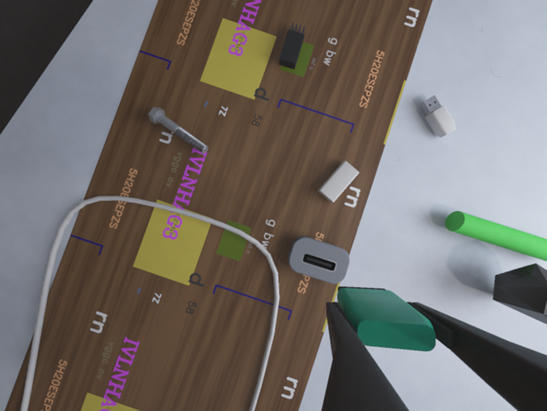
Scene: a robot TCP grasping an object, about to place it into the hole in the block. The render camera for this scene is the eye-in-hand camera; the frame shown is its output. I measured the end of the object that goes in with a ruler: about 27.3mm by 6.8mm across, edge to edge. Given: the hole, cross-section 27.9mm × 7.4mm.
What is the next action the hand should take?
Swing the object's rear end 10° right and 4° toward the bottom of the picture, pivoting on its tip. Turn it 18° clockwise, as seen from its rear end. Shift the object 13 mm left and 6 mm toward the top of the picture. Then slide it straight in.
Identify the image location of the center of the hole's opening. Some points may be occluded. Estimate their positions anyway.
(319, 262)
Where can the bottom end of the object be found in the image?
(361, 293)
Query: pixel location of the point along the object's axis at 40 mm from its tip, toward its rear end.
(387, 325)
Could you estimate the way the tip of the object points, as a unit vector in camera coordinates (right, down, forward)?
[0.16, 0.09, 0.98]
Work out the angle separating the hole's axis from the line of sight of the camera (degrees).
19°
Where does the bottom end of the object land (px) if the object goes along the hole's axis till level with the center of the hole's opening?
(335, 269)
